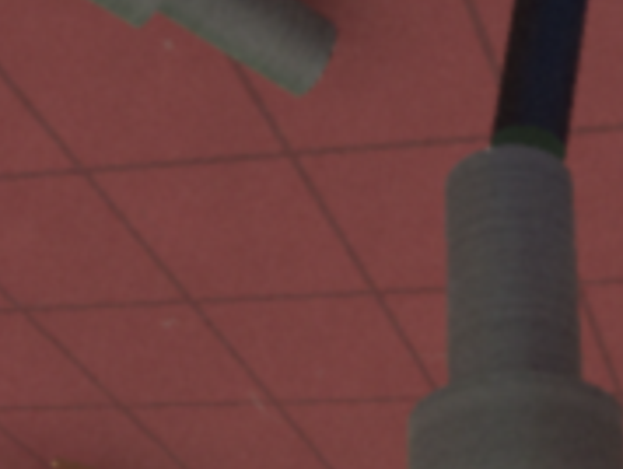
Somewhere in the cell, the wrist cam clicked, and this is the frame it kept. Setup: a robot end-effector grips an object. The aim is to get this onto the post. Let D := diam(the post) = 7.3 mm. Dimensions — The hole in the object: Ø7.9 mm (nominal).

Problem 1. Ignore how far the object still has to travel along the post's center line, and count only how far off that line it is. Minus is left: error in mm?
-1 mm
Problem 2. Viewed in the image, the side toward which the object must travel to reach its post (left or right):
Right
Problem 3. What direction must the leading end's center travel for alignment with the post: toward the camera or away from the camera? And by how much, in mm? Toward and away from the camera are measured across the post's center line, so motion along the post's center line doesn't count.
away, 3 mm
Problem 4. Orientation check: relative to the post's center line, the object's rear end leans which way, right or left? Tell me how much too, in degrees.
right, 9°
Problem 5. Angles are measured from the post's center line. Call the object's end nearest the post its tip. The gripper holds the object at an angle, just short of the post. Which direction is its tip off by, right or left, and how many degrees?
Left, 9 degrees
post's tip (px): x=527, y=152
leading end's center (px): x=508, y=184
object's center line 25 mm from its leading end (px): x=516, y=435
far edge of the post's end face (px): x=523, y=176
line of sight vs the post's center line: 51°
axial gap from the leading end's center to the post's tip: 6 mm
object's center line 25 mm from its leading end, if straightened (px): x=469, y=428
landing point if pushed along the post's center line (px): x=518, y=127
